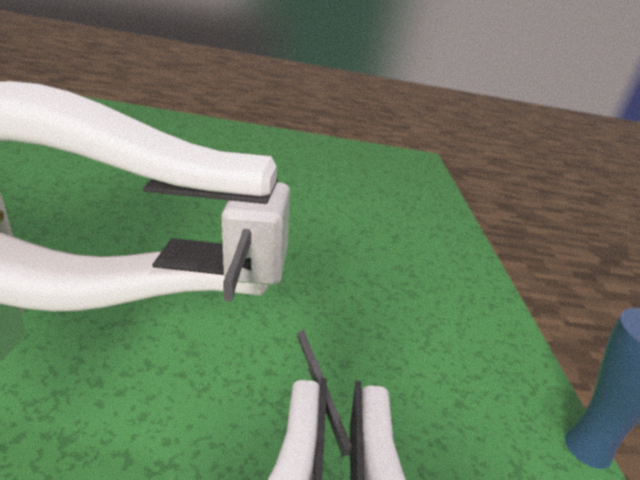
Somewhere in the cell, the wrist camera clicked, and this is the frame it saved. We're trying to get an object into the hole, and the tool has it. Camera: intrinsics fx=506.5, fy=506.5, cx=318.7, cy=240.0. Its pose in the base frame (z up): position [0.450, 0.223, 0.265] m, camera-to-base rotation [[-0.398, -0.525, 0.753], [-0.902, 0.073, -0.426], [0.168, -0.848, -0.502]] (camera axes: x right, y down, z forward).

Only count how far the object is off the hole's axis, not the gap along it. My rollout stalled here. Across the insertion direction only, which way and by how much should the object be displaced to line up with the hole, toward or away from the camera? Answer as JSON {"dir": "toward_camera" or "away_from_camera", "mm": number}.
{"dir": "toward_camera", "mm": 16.2}

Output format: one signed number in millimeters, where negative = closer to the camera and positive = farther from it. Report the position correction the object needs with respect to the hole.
-16.2

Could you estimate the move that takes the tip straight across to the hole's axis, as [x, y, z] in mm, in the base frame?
[8.8, 17.4, 17.1]

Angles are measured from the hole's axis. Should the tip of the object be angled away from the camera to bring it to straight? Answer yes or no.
yes

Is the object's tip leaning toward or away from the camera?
It's leaning toward the camera.

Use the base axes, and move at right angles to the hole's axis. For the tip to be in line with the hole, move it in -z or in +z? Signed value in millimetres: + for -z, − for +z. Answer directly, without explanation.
-17.1

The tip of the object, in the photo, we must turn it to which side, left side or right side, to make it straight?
right

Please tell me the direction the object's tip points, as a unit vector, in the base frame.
[0.96, 0.02, 0.28]
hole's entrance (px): (246, 263)
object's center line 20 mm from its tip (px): (323, 392)
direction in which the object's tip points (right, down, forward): [-0.36, -0.74, 0.57]
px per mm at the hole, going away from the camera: 2.8
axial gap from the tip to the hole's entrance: 7.3 mm
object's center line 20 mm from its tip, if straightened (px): (294, 381)
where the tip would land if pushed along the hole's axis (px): (302, 318)
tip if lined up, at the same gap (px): (242, 277)
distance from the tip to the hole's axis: 25.9 mm
